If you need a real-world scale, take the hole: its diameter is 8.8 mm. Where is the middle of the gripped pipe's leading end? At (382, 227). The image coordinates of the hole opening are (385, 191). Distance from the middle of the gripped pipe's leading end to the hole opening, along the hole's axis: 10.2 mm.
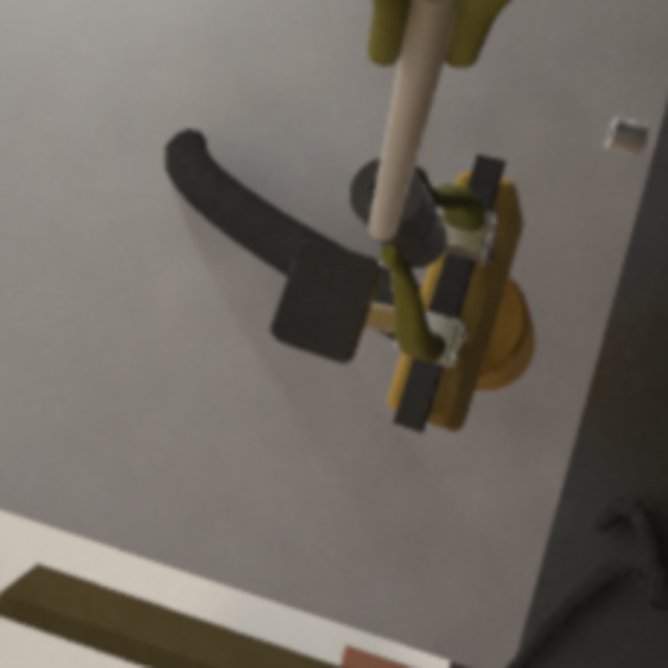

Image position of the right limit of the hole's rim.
(401, 190)
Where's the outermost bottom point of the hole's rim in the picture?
(386, 206)
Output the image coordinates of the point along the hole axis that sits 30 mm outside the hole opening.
(360, 153)
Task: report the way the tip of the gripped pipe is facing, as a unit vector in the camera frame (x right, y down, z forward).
[0.00, 0.31, 0.95]
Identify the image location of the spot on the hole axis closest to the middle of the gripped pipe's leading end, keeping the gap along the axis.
(377, 179)
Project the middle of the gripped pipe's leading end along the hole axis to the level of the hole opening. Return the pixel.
(390, 238)
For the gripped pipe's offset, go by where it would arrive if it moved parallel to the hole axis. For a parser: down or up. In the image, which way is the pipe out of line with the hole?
down
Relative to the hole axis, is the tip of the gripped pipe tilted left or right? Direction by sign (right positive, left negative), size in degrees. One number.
-16
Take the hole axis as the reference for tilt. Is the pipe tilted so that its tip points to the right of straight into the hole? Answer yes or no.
no
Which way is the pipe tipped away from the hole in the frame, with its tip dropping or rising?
dropping
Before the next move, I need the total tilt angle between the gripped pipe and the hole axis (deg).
16°
